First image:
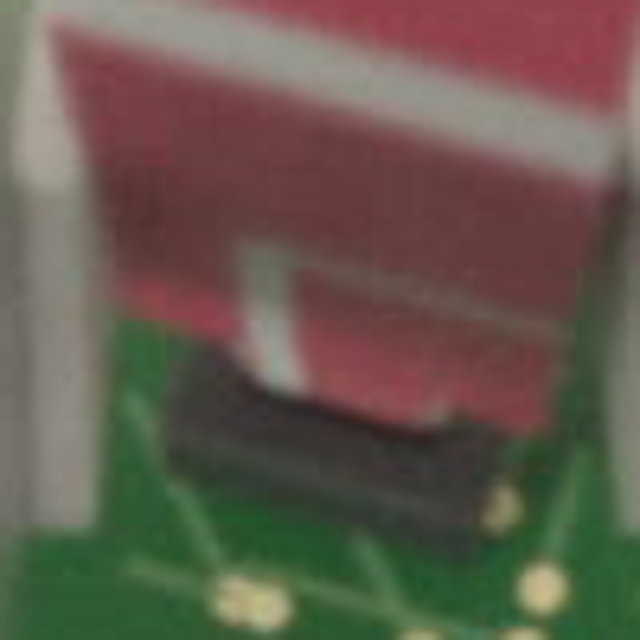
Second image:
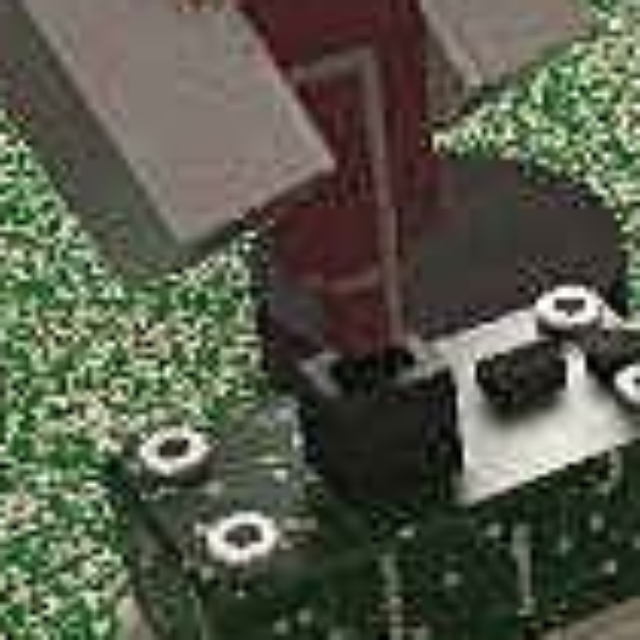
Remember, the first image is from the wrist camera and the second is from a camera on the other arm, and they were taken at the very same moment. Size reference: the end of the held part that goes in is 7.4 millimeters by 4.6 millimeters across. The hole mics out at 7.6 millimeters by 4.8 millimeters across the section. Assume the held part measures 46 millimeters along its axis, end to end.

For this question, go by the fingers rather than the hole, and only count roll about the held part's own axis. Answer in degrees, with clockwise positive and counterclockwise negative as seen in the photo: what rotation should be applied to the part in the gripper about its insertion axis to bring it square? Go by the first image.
-16°

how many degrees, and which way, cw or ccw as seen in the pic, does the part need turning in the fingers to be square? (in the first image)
16° ccw

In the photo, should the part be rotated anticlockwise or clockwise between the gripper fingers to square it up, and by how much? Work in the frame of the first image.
It should be rotated 16° anticlockwise between the fingers.
